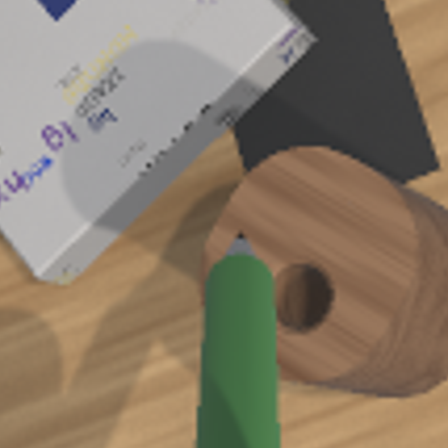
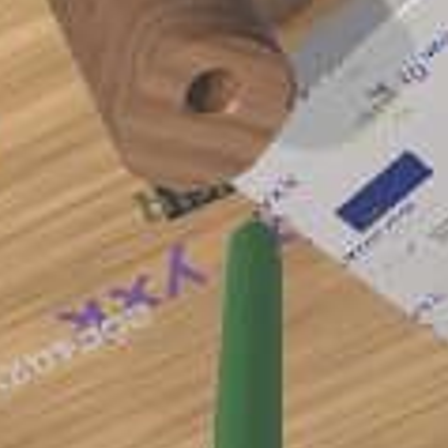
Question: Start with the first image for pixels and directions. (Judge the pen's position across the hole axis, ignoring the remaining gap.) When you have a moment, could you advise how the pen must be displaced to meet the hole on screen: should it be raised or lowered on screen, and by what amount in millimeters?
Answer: Lowered, 4.9 mm
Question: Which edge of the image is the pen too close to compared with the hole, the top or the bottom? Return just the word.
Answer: top
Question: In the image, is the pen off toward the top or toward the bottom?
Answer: Top
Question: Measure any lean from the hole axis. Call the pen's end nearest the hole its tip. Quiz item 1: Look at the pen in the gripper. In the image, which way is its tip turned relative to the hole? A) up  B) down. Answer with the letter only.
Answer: A
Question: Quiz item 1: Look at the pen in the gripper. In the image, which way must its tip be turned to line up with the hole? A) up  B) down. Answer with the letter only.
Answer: B
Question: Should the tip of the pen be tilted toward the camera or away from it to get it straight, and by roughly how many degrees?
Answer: Toward the camera, 29°
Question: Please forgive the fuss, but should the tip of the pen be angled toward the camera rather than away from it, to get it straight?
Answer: Yes
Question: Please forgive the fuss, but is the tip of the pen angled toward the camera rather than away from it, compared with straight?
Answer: No
